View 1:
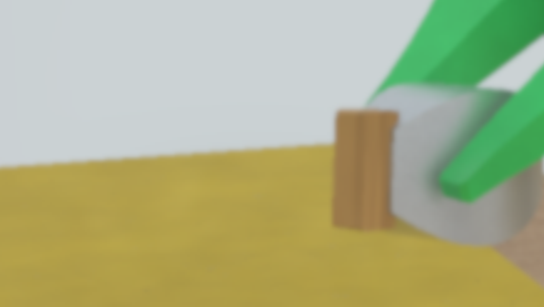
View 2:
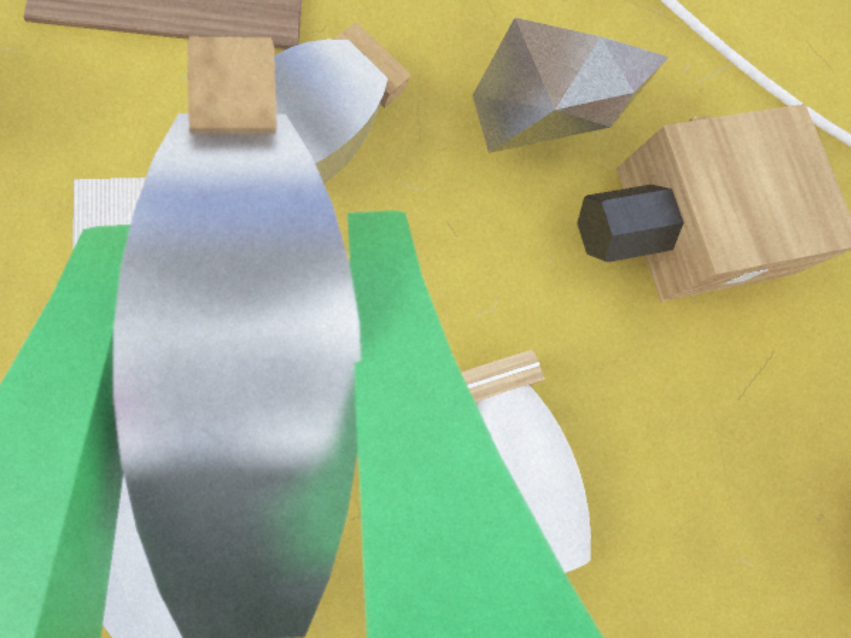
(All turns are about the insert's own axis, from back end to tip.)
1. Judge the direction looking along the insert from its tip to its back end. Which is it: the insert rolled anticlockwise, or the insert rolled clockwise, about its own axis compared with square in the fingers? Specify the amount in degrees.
anticlockwise, 9°
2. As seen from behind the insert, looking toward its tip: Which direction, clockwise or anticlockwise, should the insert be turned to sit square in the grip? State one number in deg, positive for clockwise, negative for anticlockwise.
-9
